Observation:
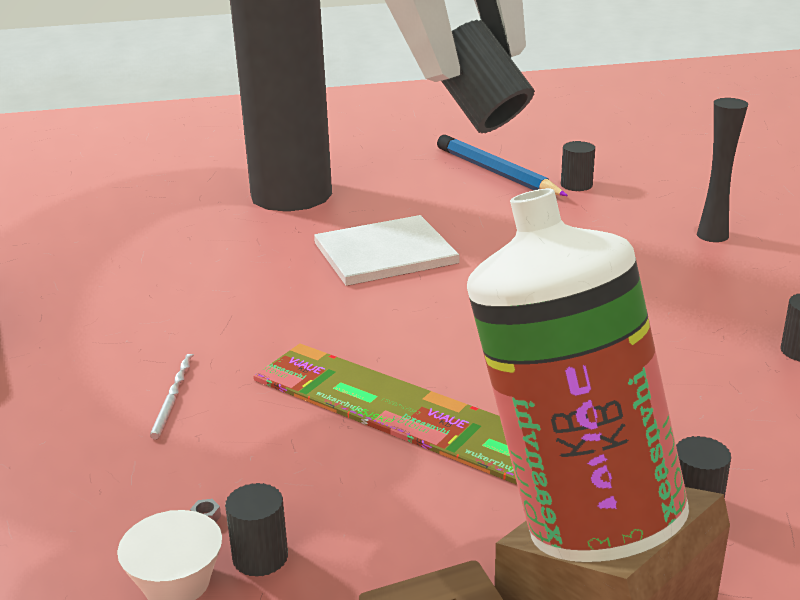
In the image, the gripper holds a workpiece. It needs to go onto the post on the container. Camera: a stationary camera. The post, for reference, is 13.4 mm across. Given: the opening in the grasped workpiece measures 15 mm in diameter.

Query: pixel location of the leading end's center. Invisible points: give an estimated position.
(506, 111)
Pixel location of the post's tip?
(531, 195)
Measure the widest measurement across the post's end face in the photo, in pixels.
45 px
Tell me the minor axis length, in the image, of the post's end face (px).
8 px
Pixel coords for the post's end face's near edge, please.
(532, 199)
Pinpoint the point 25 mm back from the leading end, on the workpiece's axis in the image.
(457, 45)
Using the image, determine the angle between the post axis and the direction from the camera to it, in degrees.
80°
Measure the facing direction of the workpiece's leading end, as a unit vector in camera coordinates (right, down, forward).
[0.55, 0.81, -0.22]
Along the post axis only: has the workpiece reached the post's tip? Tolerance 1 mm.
No
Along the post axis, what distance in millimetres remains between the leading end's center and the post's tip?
26.2 mm
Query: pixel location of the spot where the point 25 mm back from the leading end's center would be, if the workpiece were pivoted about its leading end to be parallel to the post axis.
(485, 24)
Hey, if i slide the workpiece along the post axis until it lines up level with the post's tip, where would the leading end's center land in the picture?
(526, 197)
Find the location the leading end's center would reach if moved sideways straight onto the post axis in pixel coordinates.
(511, 108)
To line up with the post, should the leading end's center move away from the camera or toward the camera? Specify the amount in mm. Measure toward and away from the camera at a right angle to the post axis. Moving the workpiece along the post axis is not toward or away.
Away, 2.5 mm
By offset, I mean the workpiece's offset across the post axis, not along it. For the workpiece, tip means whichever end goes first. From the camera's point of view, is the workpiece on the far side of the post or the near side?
The near side
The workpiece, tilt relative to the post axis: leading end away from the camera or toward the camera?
Toward
